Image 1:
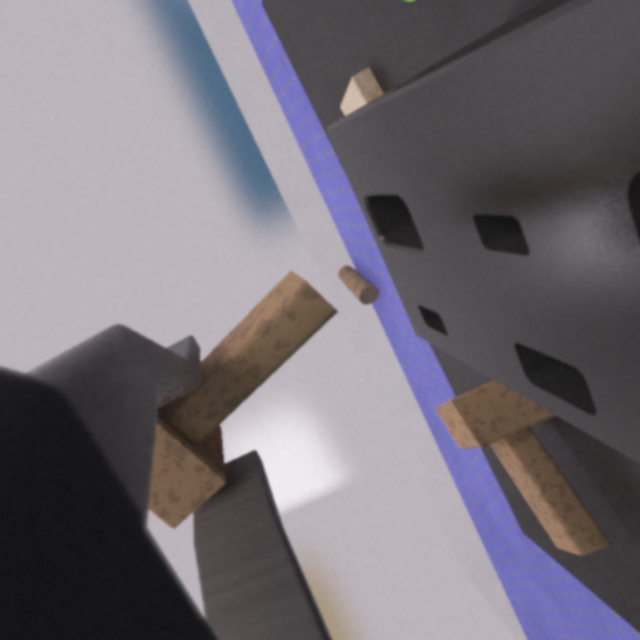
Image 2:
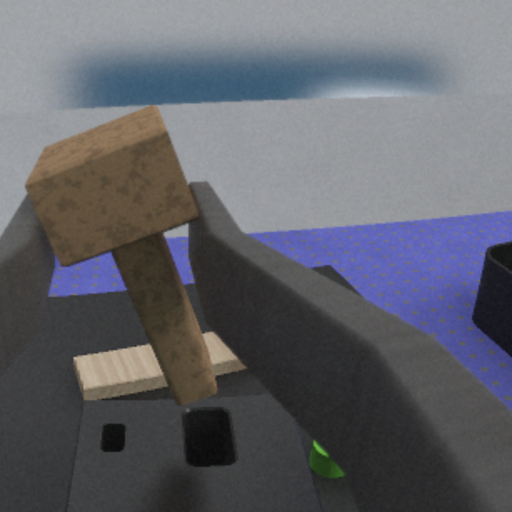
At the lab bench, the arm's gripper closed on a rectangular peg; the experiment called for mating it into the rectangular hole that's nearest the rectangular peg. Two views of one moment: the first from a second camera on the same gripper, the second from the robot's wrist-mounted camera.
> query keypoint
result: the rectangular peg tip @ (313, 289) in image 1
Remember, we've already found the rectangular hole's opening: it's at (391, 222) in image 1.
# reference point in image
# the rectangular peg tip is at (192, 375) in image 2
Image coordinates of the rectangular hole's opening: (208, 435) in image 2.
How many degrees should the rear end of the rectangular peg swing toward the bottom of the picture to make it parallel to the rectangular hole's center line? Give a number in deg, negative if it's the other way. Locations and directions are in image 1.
-18
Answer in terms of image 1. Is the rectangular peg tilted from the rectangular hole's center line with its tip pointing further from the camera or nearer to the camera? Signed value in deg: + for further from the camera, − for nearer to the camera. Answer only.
-6
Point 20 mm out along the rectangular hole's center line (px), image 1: (314, 263)
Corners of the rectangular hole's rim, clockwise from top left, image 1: (362, 197), (402, 196), (425, 252), (382, 243)
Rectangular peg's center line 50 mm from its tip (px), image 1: (179, 421)
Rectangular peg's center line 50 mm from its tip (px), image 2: (126, 211)
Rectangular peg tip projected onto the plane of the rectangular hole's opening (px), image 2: (190, 438)
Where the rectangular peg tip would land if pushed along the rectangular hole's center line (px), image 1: (401, 243)
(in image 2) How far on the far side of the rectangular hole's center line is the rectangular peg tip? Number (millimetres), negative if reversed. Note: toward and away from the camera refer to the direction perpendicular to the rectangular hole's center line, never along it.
-1.7
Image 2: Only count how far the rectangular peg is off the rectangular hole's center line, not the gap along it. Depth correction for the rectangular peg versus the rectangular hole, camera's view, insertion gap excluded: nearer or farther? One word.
farther
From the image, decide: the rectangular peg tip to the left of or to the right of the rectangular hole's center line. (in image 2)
Left
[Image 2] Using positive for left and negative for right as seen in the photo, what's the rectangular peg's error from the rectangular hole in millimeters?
+5.3 mm
